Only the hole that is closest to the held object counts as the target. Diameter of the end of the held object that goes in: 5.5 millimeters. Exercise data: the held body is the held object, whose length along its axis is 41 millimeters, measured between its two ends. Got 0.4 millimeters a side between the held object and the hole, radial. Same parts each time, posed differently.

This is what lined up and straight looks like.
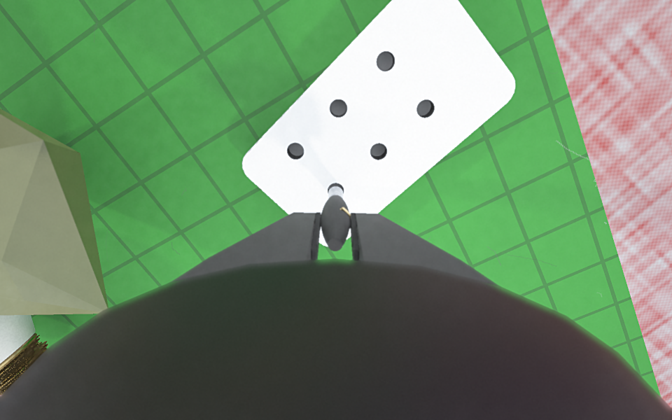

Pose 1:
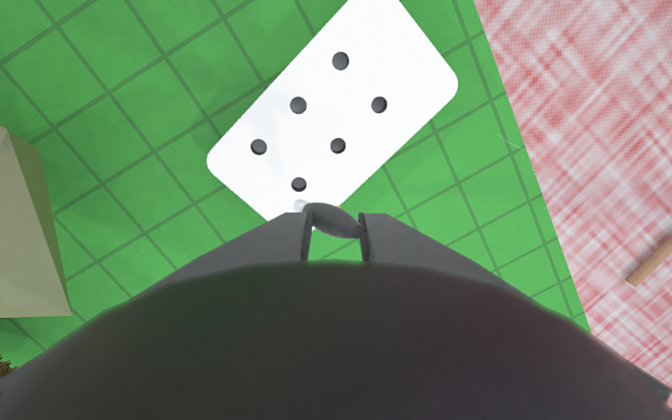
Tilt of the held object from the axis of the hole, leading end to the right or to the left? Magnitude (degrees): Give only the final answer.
Left, 22.0°

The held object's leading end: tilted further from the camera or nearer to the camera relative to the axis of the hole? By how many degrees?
Further, 8.4°

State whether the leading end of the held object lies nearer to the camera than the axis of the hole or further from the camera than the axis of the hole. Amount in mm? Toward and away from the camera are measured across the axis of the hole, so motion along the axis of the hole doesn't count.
Further, 4 mm

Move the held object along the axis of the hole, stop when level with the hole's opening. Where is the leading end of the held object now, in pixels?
[299, 195]

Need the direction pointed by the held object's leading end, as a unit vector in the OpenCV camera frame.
[-0.46, -0.20, 0.87]

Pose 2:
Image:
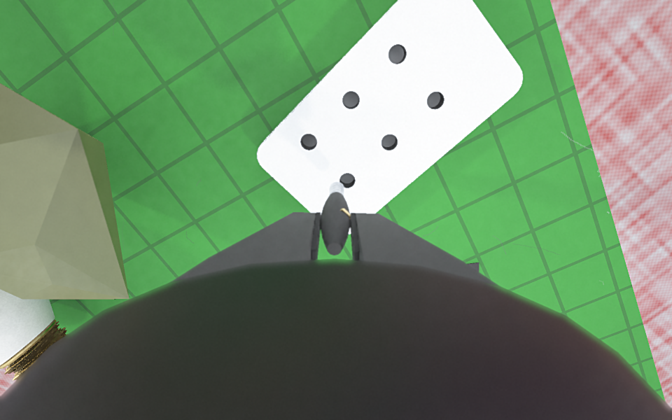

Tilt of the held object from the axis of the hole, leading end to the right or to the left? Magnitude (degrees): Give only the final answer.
Right, 0.9°

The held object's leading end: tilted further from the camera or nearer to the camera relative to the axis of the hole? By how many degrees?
Nearer, 3.8°

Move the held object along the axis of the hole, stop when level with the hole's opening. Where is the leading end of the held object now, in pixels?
[336, 180]

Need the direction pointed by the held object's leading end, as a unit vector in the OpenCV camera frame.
[0.02, -0.47, 0.88]

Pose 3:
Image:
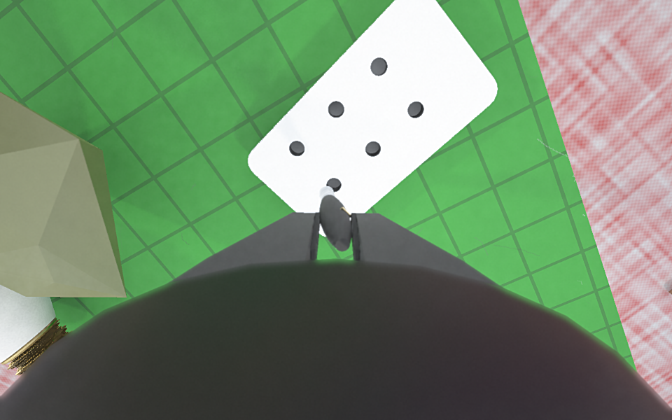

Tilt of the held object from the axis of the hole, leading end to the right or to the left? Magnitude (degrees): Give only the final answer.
Left, 7.7°

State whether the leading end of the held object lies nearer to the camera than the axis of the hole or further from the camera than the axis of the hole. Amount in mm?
Nearer, 2 mm

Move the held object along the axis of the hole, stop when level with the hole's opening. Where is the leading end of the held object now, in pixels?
[327, 179]

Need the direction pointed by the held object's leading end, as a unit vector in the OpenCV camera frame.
[-0.13, -0.40, 0.91]

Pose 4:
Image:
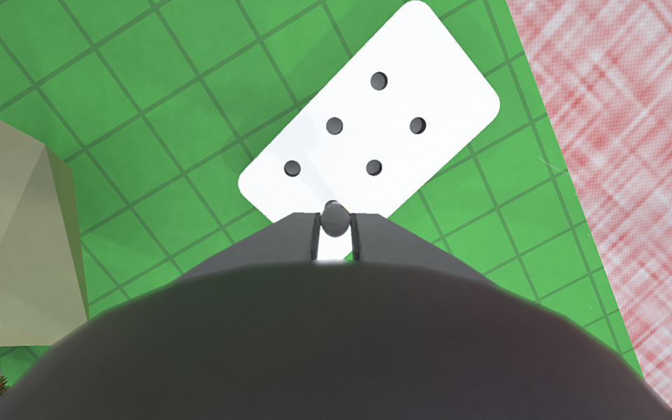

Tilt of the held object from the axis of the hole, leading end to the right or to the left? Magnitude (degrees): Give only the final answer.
Right, 2.5°

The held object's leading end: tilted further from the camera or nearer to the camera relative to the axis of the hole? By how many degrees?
Further, 8.6°

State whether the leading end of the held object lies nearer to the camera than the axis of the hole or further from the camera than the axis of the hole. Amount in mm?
0 mm

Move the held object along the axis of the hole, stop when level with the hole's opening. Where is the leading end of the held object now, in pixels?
[335, 207]

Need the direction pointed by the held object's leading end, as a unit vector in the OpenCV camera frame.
[0.01, -0.16, 0.99]

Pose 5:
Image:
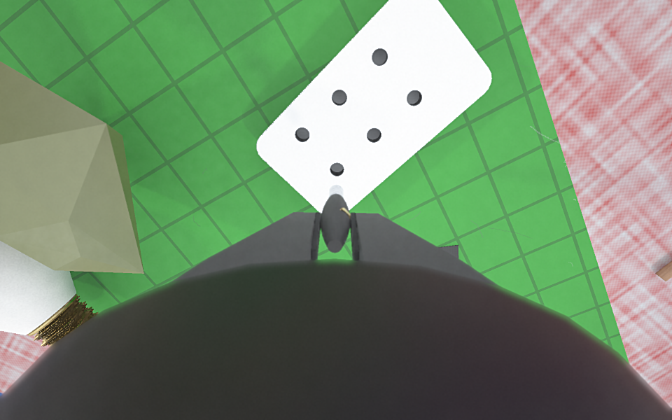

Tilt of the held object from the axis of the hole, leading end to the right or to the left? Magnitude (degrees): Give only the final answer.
Left, 0.1°

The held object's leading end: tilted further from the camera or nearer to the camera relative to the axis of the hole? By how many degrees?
0.0°

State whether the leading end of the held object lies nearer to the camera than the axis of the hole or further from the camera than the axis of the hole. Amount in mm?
0 mm

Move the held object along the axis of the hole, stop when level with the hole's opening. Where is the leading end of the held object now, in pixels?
[337, 169]

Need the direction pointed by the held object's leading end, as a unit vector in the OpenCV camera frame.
[0.01, -0.42, 0.91]

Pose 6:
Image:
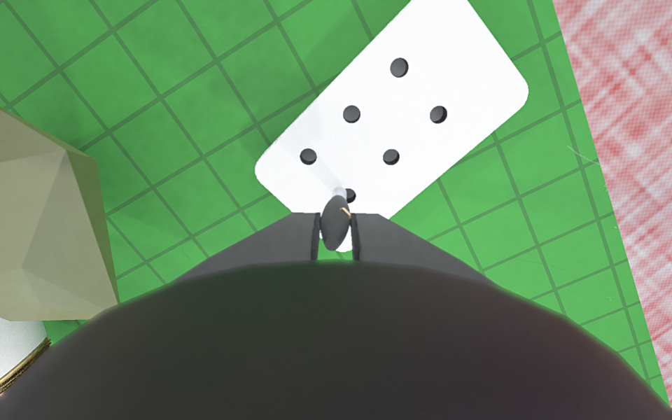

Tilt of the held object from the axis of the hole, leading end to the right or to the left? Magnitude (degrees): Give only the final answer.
Right, 3.0°

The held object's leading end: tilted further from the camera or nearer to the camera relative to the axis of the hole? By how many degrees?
Further, 0.4°

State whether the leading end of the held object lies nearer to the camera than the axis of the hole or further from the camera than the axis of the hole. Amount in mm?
Nearer, 2 mm

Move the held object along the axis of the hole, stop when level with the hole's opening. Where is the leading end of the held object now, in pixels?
[339, 191]

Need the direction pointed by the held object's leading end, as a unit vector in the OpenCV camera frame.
[0.06, -0.39, 0.92]
